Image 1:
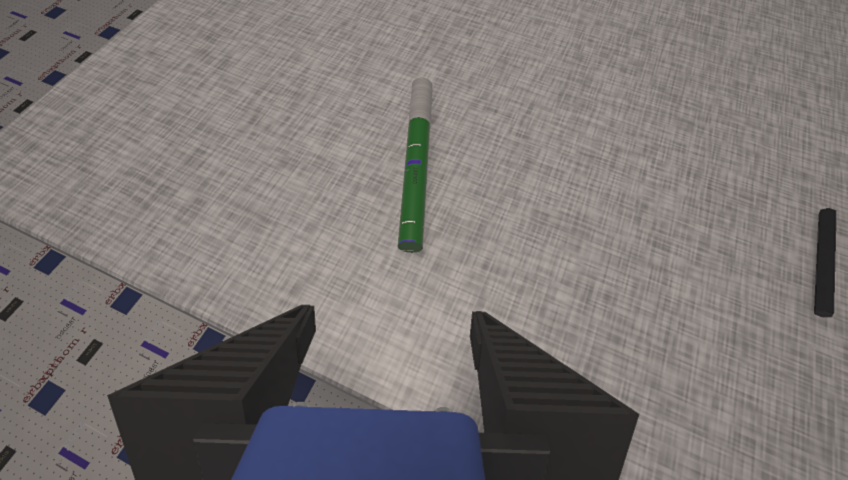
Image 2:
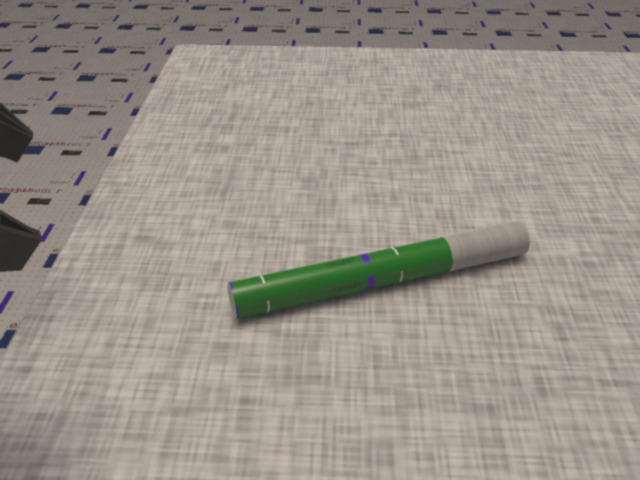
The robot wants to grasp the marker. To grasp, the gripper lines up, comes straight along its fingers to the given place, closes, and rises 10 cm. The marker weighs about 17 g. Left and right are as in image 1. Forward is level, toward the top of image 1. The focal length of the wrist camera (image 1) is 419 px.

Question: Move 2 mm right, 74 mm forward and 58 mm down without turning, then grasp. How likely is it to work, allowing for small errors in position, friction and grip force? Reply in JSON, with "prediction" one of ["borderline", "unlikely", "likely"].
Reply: {"prediction": "borderline"}

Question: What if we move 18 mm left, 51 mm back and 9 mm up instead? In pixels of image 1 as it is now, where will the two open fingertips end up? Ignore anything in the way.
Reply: (239, 457) and (428, 464)

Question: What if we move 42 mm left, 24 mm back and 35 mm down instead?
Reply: (232, 391) and (371, 396)
